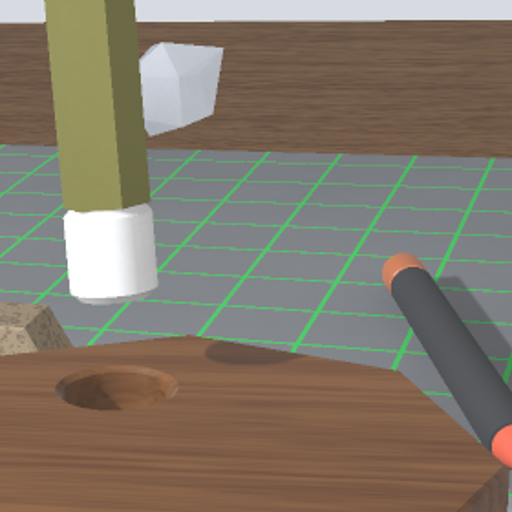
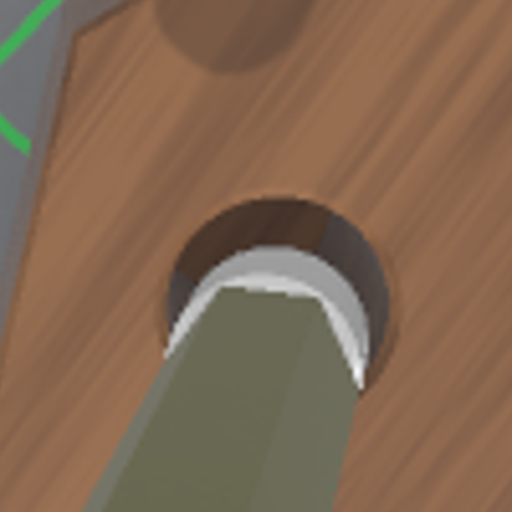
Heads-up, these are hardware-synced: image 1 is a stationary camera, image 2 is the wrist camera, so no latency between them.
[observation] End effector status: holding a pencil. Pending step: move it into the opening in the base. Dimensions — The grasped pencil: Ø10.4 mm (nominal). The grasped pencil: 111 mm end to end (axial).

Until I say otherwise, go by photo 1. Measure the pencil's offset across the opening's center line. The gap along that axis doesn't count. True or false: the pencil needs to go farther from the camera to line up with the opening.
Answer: False
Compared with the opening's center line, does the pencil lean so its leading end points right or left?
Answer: Right
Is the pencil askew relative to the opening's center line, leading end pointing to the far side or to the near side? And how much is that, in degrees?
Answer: 7.5° to the near side
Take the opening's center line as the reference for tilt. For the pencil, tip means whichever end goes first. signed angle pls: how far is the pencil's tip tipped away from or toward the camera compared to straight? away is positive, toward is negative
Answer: -7.5°
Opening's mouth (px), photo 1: [116, 387]
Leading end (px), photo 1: [114, 296]
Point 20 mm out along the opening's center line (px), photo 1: [111, 228]
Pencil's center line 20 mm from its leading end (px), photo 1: [100, 129]
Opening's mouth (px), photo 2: [278, 309]
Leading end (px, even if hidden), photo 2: [276, 335]
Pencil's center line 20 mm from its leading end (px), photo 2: [247, 410]
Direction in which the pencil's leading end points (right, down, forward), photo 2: [0.14, -0.11, 0.98]
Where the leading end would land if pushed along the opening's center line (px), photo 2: [263, 299]
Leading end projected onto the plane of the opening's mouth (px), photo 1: [117, 384]
